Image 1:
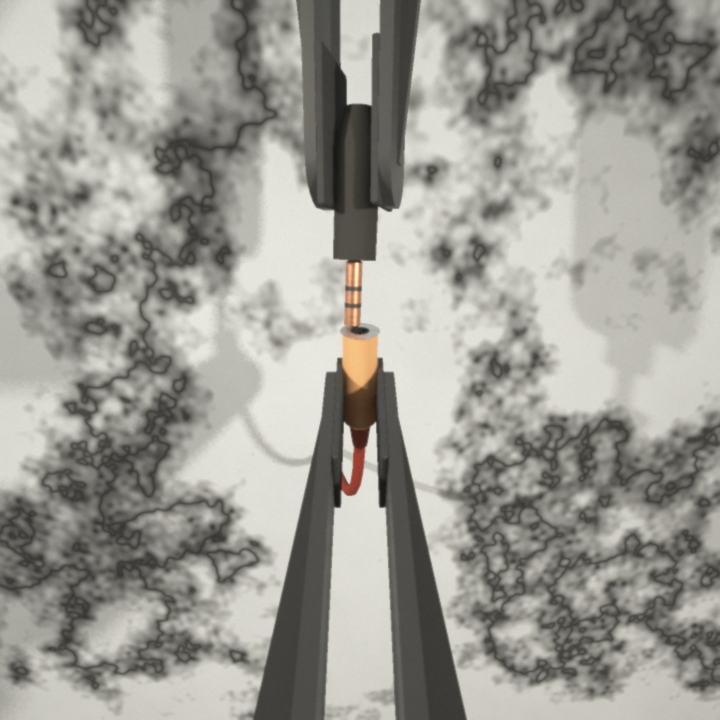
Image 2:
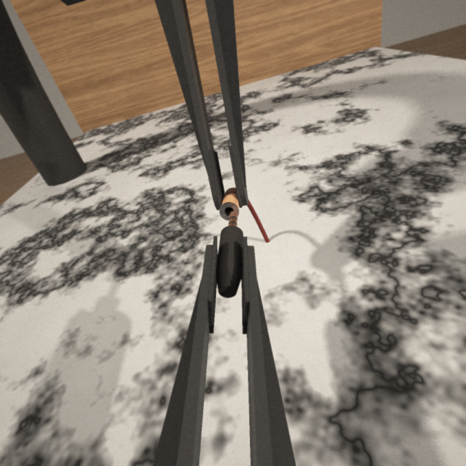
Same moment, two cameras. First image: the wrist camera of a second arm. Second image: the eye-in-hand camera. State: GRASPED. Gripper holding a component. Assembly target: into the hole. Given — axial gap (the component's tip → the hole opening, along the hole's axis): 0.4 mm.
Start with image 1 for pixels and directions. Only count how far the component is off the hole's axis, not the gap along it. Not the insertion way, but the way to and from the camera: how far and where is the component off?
1 mm too far from the camera
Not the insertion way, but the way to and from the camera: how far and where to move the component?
1 mm closer to the camera
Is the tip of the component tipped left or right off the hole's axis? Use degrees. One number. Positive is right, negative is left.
-2.2
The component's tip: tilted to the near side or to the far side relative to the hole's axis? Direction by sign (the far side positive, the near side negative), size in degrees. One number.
-13.8
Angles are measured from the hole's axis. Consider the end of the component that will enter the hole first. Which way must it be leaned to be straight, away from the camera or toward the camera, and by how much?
Away from the camera, 13.8°
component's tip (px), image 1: (352, 326)
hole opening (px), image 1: (360, 330)
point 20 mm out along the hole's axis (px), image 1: (360, 235)
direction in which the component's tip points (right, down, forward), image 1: [-0.04, 0.97, 0.24]
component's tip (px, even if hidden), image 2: (233, 213)
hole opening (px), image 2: (229, 211)
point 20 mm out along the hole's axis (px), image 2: (225, 230)
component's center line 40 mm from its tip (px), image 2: (227, 286)
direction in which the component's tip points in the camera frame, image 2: [0.05, -0.63, 0.78]
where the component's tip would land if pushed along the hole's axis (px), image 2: (233, 213)
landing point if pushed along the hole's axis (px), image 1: (352, 328)
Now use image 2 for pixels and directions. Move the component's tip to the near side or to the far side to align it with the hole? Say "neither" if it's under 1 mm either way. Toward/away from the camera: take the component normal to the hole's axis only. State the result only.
neither
